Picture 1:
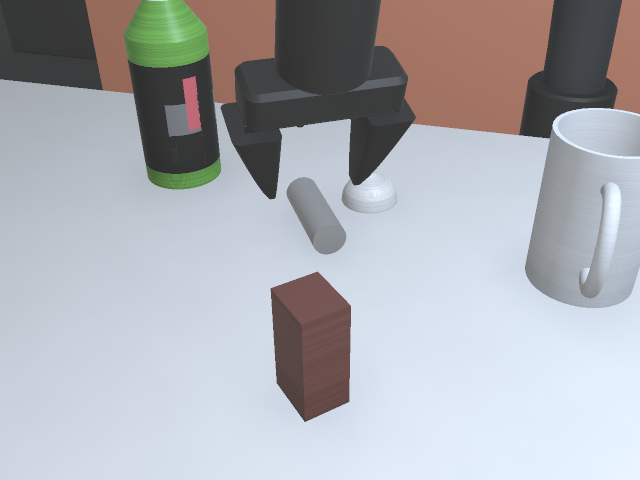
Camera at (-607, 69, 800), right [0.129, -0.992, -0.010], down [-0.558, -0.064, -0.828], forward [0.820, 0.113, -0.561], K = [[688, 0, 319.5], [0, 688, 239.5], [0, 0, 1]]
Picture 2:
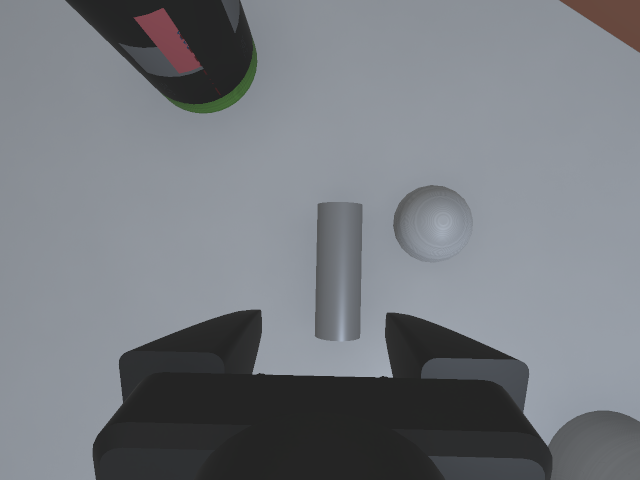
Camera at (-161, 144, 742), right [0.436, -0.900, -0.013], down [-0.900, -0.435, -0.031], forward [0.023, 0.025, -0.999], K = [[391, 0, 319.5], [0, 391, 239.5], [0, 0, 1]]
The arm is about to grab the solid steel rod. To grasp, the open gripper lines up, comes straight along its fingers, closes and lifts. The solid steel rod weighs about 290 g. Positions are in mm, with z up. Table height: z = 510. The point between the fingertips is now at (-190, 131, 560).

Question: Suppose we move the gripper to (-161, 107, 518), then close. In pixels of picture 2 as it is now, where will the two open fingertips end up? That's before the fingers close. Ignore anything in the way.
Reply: (334, 280) and (434, 282)

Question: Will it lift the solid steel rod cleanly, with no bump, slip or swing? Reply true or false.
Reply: false

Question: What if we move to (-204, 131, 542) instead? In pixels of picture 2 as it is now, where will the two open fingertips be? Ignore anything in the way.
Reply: (256, 339) and (368, 341)

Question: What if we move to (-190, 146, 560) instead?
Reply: (232, 307) and (356, 310)

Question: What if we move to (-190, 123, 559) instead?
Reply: (277, 328) and (399, 331)

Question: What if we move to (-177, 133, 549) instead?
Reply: (274, 290) and (390, 293)
